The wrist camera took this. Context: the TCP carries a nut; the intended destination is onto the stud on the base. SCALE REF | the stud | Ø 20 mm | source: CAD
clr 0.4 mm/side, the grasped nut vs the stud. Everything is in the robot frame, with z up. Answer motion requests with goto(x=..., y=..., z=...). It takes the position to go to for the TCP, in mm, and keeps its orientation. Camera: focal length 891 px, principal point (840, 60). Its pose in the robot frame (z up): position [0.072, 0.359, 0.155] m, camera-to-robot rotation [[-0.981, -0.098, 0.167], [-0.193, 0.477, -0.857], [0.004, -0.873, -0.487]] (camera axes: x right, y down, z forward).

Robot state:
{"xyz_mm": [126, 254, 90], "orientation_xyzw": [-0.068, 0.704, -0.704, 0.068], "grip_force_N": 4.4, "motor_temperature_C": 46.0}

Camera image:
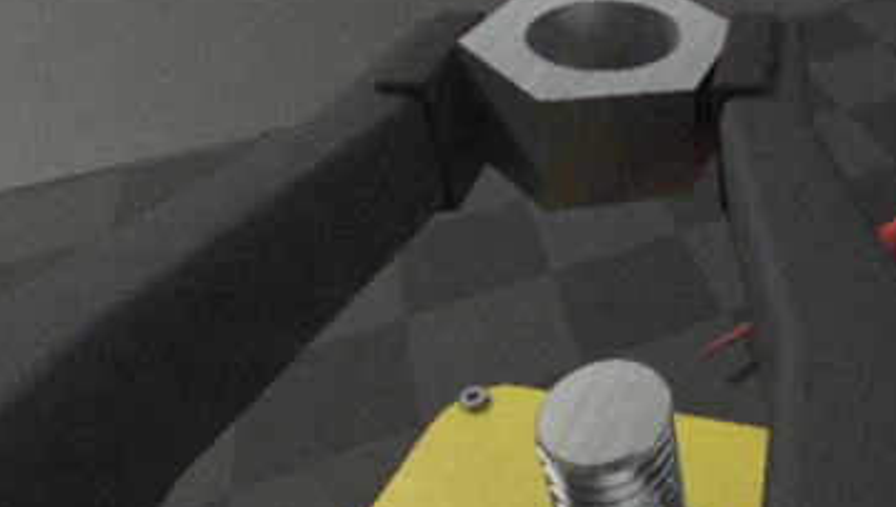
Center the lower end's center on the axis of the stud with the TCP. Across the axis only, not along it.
goto(x=122, y=274, z=90)
